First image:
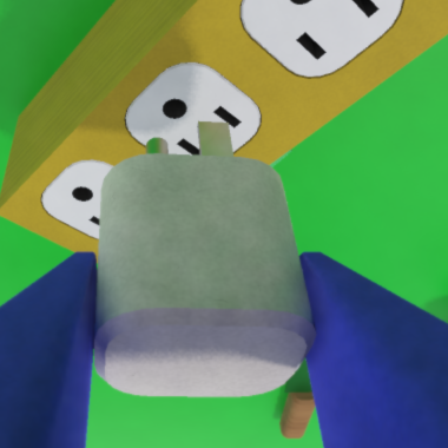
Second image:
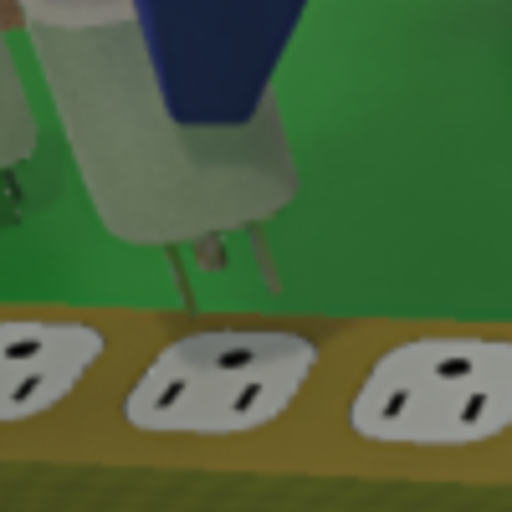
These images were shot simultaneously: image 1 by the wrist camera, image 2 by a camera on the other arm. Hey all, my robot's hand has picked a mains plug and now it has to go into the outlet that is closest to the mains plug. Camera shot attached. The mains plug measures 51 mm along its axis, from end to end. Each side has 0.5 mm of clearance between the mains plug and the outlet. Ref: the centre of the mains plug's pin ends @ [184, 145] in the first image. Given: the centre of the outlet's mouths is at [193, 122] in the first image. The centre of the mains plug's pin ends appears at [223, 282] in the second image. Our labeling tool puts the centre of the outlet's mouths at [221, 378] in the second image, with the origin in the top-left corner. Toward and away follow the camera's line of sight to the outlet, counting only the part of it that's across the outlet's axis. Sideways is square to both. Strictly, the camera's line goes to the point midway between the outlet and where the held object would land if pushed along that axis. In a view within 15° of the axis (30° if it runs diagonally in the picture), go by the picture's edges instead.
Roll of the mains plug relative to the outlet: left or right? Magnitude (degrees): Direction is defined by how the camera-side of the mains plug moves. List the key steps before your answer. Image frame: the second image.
Across its tip, its midline runs from [178, 295] to [268, 270]
Matched to the outlet, that would run from [181, 281] to [266, 284]
So it's rolled about 36° right
Final answer: Right, 36°
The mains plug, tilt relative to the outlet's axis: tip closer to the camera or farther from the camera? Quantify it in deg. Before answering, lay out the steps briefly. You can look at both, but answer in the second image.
If it were straight, the mains plug would be seen about 63° from end-on
It's seen about 61° from end-on
Its tail end leans 63 - 61 = 2° closer to the camera, so its tip points farther from the camera
Final answer: Farther, 2°
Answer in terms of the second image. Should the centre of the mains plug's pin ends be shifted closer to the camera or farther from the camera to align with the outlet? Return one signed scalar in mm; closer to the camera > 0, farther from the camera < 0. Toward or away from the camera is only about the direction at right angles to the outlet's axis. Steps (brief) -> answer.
The second image: tip at [223, 282], outlet at [221, 378]
The first image: tip at [184, 145], outlet at [193, 122]
Let g be the gap along the axis, d the offset away from the second image's camera, and s the offset to the right in the second image
s ≈ 4.7 mm
In the second image it looks 14.3 mm out along the axis: 0.86 g + 0.51 d = 14.3
In the first image it looks -2.2 mm across the axis (right is positive): -0.96 d + 0.28 s = -2.2
Solving: g = 14.5 mm, d = 3.7 mm
Final answer: 3.7
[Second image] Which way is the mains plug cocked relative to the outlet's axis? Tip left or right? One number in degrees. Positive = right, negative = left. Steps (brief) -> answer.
Tip at [223, 282]
20 mm back along its center line: [186, 167]
If it were straight, that would be at [188, 165]
The difference has a component of 2.5 px left
At about 6.99 px/mm, that's 2.5 / 6.99 = 0.4 mm
Its tail end leans asin(0.4 / 20) = 1° that way, so its tip points right
Final answer: 1
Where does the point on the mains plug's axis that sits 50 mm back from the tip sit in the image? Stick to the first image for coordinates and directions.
[201, 357]
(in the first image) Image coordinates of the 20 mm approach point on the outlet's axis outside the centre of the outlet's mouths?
[196, 181]
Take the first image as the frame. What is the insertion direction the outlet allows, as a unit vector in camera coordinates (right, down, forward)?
[0.00, -0.77, 0.63]
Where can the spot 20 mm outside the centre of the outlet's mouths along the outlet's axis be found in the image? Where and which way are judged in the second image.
[186, 268]
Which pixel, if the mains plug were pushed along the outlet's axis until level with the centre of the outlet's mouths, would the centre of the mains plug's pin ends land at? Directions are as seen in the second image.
[247, 360]
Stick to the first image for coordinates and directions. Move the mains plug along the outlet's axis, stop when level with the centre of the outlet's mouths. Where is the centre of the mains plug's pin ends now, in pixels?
[182, 103]
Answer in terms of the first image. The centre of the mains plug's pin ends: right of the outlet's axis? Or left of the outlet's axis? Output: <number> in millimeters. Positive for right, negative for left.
-2.3
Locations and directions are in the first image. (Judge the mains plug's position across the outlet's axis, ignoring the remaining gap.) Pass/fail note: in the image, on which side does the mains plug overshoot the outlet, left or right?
Left
